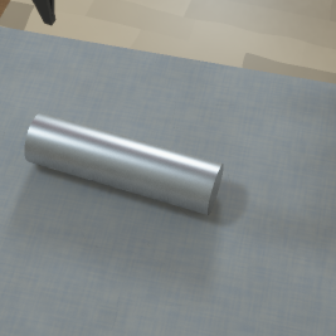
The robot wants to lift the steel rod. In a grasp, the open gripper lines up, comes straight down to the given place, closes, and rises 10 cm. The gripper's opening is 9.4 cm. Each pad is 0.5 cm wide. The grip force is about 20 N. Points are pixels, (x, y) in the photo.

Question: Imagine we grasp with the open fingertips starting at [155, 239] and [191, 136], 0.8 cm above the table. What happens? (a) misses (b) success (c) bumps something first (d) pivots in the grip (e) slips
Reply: d
